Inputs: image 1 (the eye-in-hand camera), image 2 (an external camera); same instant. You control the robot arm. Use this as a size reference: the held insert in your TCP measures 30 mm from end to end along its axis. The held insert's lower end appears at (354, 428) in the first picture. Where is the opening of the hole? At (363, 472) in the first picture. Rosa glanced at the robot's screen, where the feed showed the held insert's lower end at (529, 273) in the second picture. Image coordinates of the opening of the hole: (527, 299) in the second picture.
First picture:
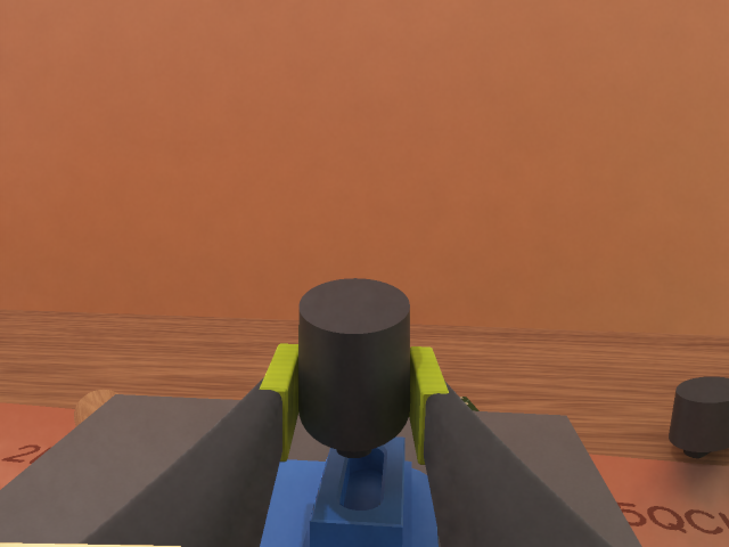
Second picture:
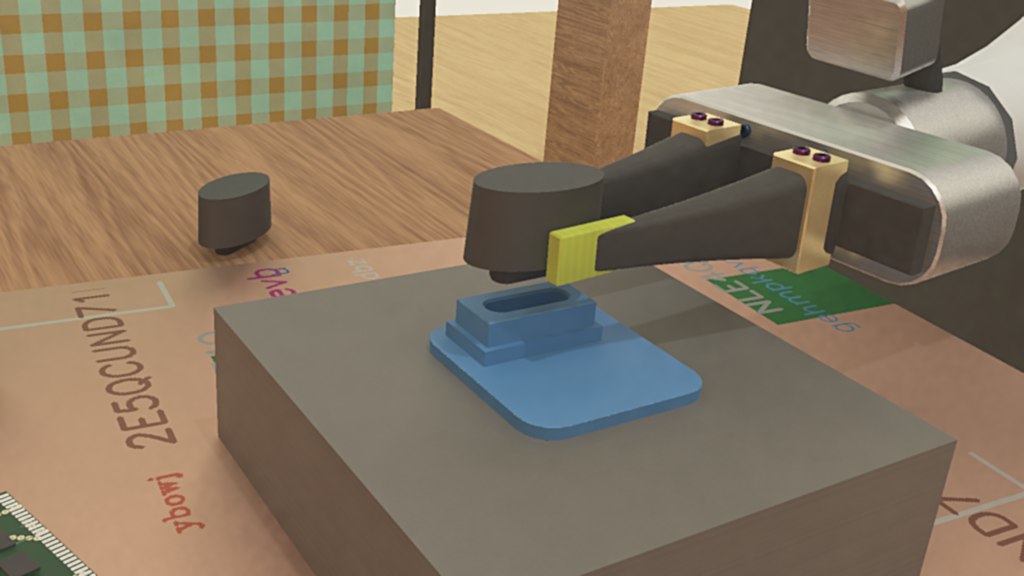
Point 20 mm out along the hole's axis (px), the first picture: (365, 391)
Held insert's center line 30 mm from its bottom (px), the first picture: (354, 302)
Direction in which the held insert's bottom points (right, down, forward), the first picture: [0.00, 0.97, 0.22]
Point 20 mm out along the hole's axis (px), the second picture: (533, 238)
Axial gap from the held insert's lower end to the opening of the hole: 10 mm
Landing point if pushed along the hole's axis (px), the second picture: (526, 304)
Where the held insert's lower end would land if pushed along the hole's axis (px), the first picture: (353, 467)
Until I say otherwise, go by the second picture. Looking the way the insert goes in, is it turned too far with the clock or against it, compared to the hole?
Against it
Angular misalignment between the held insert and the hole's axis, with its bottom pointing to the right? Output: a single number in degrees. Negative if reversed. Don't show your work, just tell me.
-1
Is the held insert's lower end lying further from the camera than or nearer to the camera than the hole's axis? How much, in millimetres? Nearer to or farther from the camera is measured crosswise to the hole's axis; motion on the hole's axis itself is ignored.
Nearer, 3 mm
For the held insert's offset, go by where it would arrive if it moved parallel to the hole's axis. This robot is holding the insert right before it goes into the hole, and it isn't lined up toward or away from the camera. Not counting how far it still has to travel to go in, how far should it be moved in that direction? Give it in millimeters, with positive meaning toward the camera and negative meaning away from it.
-3 mm
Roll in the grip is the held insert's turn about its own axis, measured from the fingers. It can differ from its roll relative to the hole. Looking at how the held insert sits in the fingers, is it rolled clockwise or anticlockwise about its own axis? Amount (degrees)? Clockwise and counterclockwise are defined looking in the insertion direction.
0°
